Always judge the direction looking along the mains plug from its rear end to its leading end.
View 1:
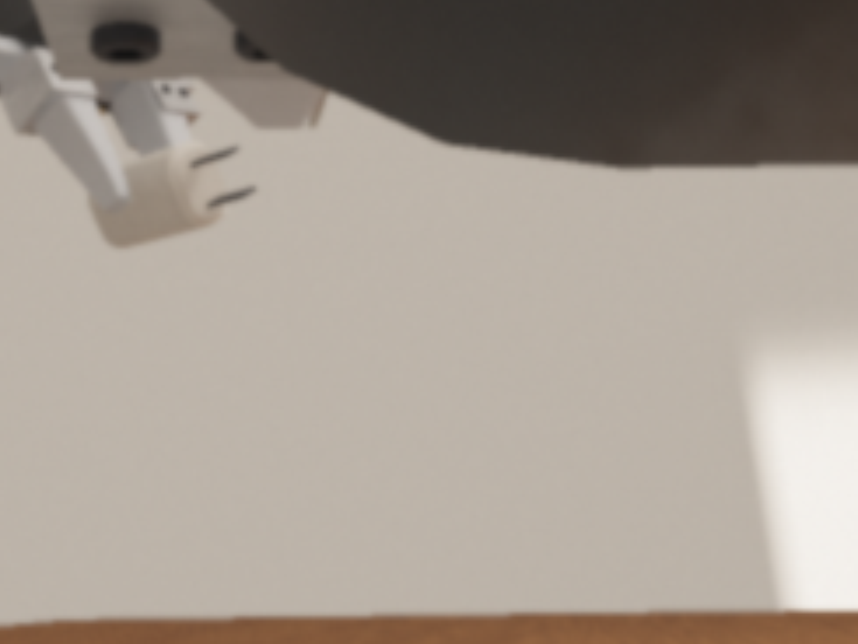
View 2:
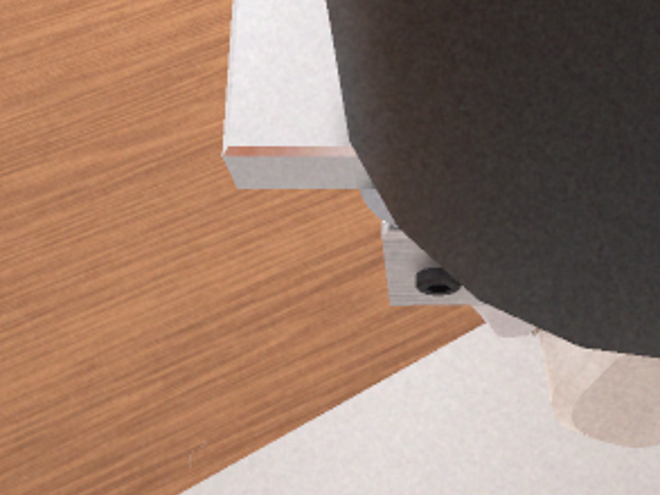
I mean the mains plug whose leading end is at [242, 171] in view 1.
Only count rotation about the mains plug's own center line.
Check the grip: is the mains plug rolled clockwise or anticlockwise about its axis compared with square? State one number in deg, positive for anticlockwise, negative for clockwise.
-26

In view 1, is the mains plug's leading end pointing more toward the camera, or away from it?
Toward

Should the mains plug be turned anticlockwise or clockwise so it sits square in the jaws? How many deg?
Anticlockwise, 26°
